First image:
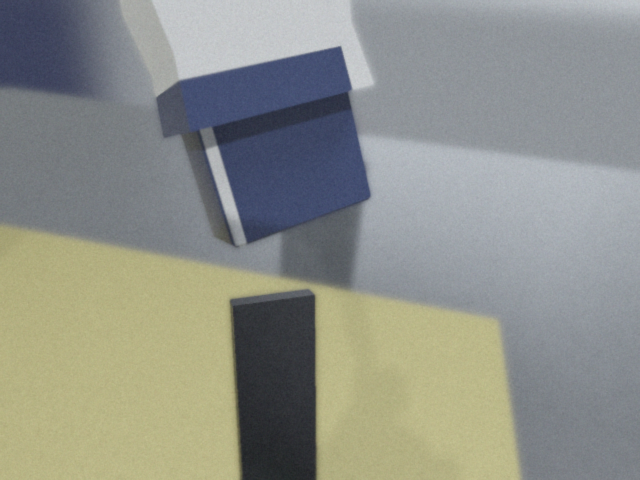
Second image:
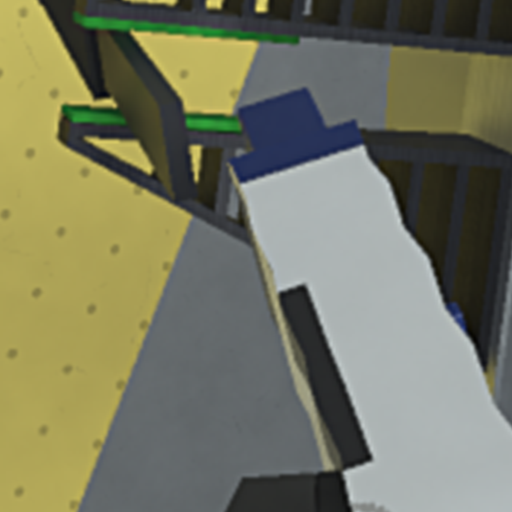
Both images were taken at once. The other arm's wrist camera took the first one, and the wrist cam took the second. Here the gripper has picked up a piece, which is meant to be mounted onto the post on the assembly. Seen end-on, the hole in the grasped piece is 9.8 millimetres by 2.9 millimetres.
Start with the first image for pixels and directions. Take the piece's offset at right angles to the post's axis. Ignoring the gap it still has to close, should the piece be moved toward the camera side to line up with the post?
No

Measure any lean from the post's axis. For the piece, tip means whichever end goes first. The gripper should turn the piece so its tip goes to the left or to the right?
So the tip goes to the left.

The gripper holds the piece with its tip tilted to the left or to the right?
The tip is tilted to the right.

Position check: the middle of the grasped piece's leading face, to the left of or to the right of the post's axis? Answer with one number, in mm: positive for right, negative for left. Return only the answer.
2.2

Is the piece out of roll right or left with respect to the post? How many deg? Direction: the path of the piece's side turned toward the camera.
Right, 8°

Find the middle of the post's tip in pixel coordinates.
[272, 296]

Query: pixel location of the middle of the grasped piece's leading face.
[293, 219]

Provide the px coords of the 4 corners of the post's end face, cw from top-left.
[228, 298], [309, 287], [315, 294], [232, 305]

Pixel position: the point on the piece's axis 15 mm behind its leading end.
[246, 44]

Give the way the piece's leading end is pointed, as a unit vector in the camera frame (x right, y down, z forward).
[0.24, 0.93, 0.27]

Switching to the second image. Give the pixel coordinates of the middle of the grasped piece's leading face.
[288, 162]

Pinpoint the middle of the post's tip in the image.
[178, 151]

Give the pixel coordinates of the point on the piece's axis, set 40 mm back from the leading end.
[416, 464]

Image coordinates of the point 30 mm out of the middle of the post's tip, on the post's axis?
[249, 257]

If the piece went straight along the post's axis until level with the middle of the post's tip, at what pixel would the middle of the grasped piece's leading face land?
[262, 132]

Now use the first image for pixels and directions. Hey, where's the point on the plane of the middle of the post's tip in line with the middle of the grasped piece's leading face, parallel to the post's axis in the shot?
[295, 324]

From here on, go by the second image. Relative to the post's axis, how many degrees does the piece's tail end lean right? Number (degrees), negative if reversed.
-1

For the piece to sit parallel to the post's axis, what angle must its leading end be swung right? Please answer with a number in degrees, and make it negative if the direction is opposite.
-1
